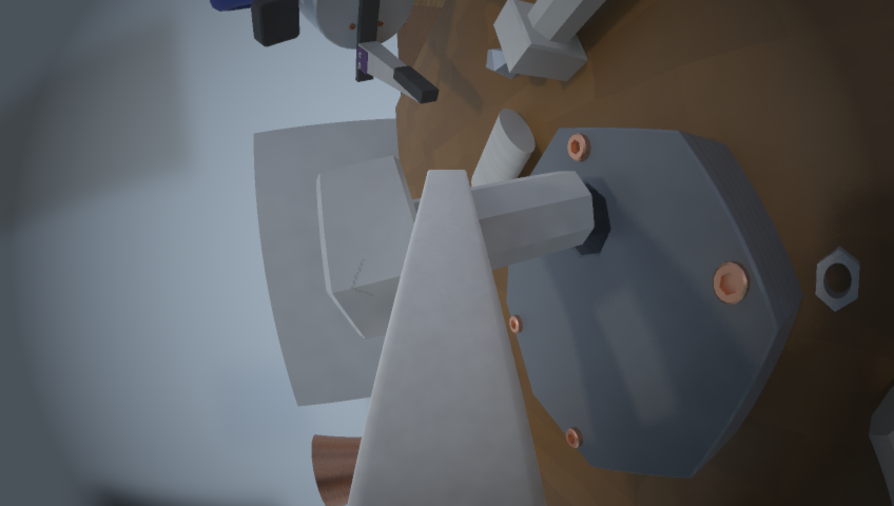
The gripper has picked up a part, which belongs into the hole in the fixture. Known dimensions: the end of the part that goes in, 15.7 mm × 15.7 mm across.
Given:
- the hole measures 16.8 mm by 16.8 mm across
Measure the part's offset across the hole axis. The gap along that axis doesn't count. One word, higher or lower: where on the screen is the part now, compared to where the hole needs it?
higher
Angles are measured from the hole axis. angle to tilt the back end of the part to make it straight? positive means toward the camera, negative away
+5°
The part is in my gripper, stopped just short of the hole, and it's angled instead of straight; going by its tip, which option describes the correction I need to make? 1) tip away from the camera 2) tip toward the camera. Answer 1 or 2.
1
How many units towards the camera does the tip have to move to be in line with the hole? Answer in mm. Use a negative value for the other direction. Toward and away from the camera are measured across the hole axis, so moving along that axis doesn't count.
-4.5
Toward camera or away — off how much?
4.5 mm toward the camera.
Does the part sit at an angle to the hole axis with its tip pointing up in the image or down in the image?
Up
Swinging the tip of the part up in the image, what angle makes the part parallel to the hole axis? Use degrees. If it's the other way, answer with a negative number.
-7
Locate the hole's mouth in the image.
x=583, y=220
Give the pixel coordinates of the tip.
x=570, y=206
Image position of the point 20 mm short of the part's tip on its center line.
x=487, y=226
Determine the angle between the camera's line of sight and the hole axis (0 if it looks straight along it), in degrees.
49
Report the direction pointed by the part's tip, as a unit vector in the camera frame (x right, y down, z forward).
[0.95, -0.24, 0.18]
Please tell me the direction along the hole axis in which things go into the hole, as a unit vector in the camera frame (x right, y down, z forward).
[0.95, -0.12, 0.27]
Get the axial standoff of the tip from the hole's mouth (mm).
7.2
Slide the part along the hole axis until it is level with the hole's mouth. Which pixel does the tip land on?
x=594, y=205
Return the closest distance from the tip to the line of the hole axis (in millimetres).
5.6
